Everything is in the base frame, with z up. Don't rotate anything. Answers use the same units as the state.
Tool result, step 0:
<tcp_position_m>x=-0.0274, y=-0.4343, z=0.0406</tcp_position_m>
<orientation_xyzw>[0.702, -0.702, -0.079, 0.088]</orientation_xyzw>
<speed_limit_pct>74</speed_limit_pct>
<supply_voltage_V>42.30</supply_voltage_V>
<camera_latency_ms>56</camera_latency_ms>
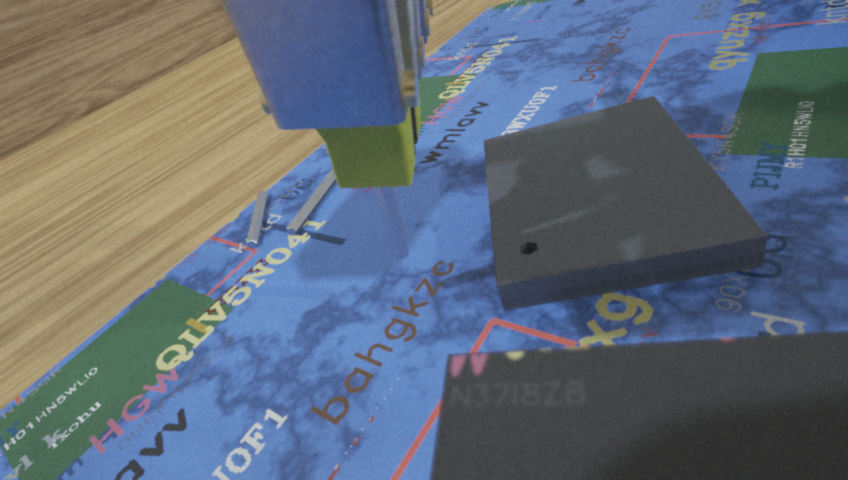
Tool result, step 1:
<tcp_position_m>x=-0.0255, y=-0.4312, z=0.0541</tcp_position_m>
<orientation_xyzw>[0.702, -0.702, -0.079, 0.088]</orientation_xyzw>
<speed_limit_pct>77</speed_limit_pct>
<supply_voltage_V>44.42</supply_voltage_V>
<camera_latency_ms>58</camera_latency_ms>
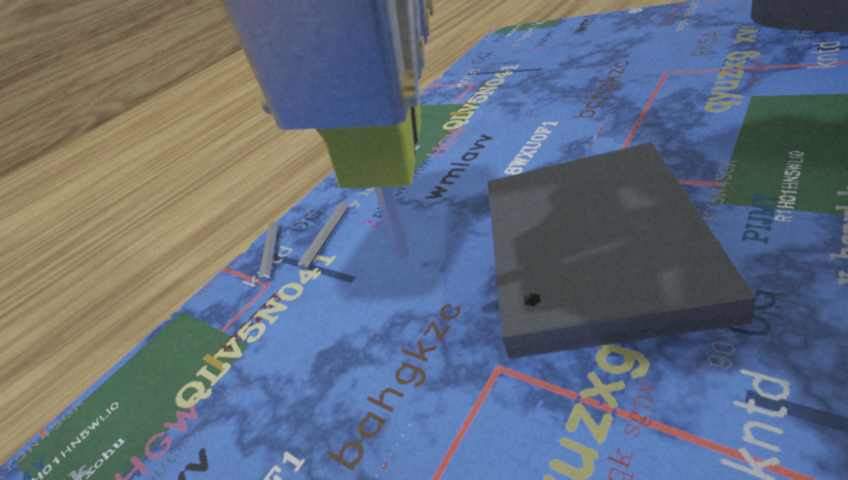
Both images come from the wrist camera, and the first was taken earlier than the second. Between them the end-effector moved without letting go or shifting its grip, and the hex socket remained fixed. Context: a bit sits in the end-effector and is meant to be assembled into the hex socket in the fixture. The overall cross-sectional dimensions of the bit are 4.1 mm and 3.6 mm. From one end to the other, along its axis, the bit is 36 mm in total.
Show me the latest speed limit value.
77%
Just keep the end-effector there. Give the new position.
x=-0.0255, y=-0.4312, z=0.0541
